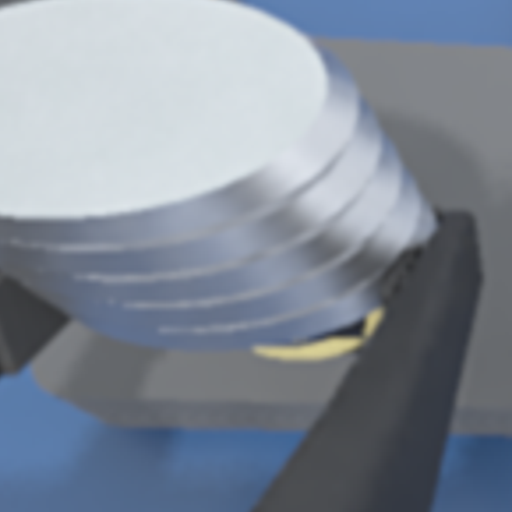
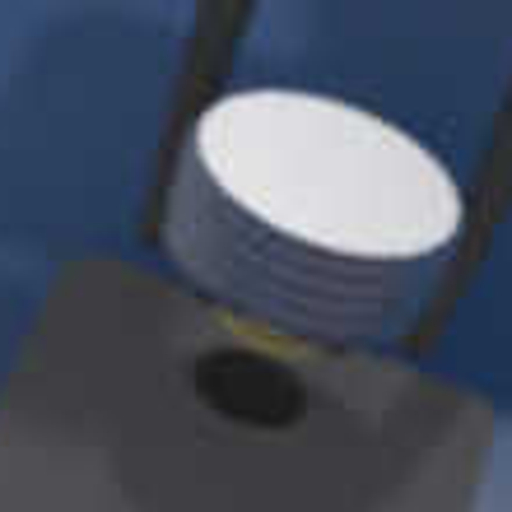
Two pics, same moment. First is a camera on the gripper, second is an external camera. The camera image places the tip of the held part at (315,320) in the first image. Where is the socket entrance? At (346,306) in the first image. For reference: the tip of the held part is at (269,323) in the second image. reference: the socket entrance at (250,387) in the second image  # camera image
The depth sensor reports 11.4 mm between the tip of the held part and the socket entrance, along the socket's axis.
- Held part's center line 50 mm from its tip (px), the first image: (109,113)
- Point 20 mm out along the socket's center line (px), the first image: (305,252)
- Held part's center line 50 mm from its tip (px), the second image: (325,181)
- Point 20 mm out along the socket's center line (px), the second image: (261,327)
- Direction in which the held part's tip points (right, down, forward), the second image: [-0.10, 0.55, 0.83]
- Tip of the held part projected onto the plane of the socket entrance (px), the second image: (263,358)
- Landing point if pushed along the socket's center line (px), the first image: (338,347)
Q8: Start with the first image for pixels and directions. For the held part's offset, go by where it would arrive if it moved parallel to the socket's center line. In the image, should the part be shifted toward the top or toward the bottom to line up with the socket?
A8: Toward the top
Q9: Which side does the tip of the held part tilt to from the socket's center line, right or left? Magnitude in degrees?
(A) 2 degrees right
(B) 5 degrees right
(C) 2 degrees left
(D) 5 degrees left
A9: B
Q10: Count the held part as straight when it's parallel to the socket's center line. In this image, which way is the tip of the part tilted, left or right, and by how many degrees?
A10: Right, 5 degrees
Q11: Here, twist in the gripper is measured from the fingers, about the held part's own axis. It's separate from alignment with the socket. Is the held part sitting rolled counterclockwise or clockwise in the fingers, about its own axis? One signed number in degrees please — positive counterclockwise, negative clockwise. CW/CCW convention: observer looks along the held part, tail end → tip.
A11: 1
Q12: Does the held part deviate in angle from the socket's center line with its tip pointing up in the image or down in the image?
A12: Down
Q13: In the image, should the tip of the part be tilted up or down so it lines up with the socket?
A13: up
